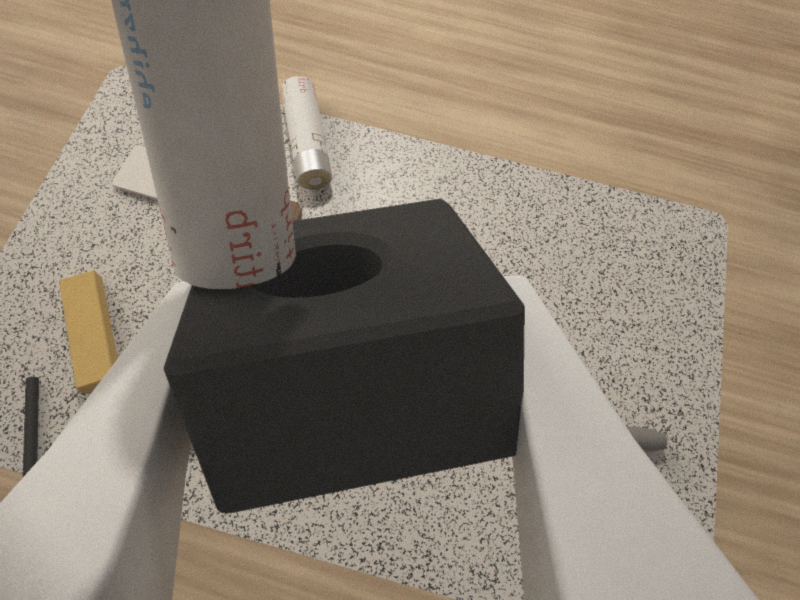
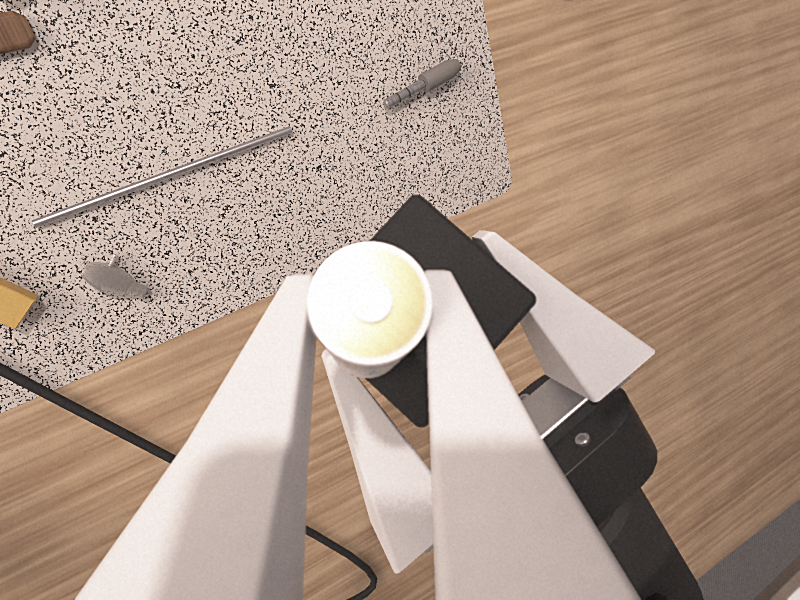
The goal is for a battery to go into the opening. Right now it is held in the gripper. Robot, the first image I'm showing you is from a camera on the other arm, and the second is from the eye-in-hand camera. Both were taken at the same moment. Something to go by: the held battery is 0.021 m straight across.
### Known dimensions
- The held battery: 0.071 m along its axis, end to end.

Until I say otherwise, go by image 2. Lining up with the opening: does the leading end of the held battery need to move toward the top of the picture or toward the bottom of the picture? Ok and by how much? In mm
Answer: Up, 9 mm
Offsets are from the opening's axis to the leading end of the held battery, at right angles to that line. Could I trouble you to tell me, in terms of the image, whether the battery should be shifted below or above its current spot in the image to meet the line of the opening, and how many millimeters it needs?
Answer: Above, 9 mm
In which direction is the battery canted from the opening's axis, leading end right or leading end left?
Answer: Left
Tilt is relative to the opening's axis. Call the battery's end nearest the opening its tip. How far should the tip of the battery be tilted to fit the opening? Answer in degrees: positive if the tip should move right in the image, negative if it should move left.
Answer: +6°
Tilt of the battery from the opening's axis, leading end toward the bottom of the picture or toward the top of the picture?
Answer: Down
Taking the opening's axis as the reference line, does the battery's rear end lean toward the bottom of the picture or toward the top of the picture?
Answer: Up
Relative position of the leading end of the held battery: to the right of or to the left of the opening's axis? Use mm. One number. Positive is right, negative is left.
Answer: -12
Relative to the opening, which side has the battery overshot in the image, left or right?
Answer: Left
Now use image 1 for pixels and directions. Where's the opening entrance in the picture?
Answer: [319, 261]
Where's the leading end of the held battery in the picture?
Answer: [236, 260]
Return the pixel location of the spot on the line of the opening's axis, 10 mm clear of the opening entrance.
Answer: [309, 207]
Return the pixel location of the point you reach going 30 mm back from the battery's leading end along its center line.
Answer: [206, 83]
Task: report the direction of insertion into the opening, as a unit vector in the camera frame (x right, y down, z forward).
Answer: [0.10, 0.86, 0.49]
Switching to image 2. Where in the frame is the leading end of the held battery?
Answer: [366, 341]
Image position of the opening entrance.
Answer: [408, 312]
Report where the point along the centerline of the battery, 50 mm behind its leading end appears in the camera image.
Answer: [369, 318]
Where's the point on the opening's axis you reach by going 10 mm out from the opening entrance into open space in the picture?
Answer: [408, 308]
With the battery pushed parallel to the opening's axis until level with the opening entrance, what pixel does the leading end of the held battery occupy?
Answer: [367, 341]
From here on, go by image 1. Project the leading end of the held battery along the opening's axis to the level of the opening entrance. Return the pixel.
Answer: [237, 266]
